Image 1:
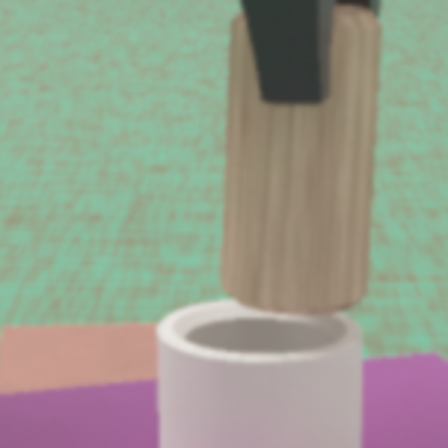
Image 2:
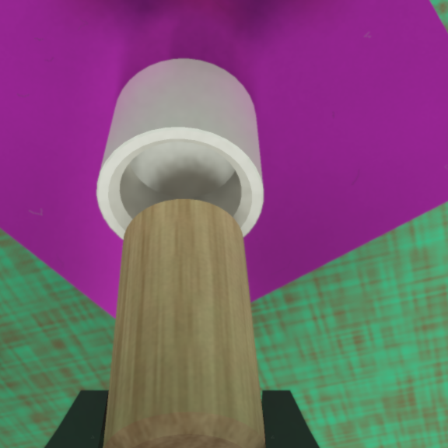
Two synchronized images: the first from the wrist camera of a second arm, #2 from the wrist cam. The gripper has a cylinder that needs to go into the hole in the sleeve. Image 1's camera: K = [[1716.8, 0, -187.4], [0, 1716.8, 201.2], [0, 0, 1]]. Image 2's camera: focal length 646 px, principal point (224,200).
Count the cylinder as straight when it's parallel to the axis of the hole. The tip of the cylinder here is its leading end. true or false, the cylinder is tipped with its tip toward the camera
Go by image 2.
true

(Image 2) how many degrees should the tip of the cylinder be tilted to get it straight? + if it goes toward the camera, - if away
-2°

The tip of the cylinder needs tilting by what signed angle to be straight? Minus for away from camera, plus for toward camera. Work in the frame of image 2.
-2°

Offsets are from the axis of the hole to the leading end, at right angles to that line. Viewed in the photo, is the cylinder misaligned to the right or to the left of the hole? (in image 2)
Right

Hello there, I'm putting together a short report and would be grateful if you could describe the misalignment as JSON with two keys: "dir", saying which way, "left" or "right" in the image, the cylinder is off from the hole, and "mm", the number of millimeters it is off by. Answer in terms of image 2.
{"dir": "right", "mm": 1.1}

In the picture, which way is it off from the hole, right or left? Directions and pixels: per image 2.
right

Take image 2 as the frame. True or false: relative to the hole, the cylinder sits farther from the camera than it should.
True

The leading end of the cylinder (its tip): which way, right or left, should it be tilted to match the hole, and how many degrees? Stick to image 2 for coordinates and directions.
Right, 2°

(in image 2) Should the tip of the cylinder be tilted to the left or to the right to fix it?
The tip should be tilted to the right.

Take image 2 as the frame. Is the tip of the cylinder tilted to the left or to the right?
The tip is tilted to the left.
